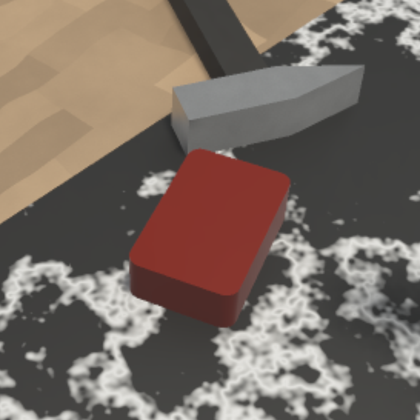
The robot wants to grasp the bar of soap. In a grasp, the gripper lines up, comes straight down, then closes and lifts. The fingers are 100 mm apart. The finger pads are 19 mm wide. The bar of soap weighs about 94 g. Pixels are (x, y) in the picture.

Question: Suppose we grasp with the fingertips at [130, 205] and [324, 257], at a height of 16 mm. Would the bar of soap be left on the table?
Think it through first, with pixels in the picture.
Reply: Way in: clear.
The fingers overlap it by 9 mm from their tips.
Width at the pads: 56 mm
Once gripped, the pads press on it head-on.
Weight: about 94 g
Center of mass: [211, 234], 2 mm horizontally from the middle of where it's gripped
The pads can hold that.
Answer: No
